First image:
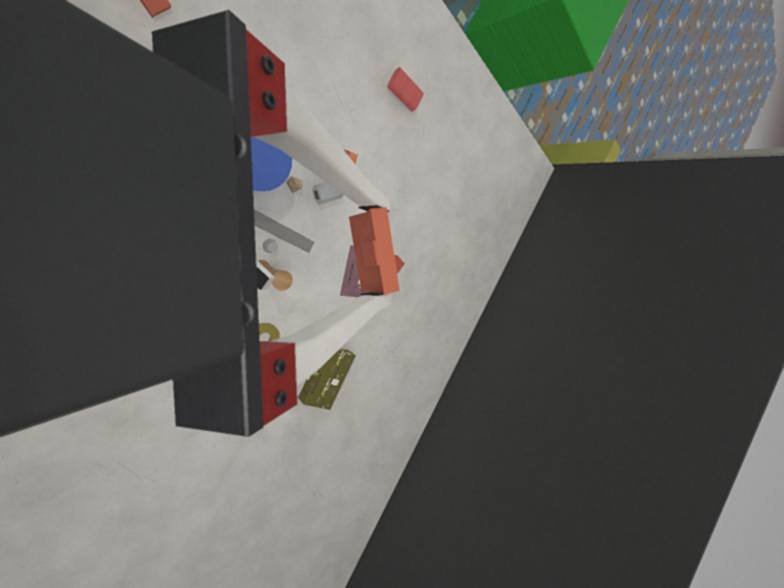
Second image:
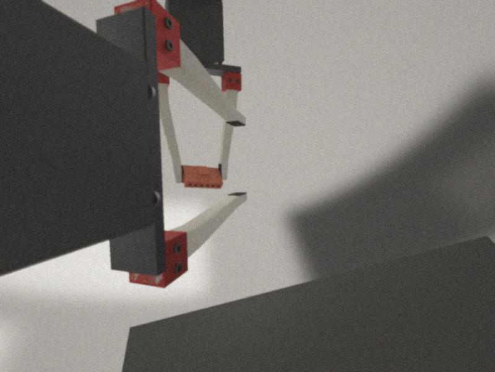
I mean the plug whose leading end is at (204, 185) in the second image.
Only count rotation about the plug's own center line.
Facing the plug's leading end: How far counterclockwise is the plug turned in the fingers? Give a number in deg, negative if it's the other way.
-9
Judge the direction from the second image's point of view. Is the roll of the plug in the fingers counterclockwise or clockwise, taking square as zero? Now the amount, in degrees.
9° clockwise
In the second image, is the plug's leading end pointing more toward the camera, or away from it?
Toward
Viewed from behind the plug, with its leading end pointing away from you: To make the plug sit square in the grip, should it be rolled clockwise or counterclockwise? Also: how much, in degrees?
9° clockwise
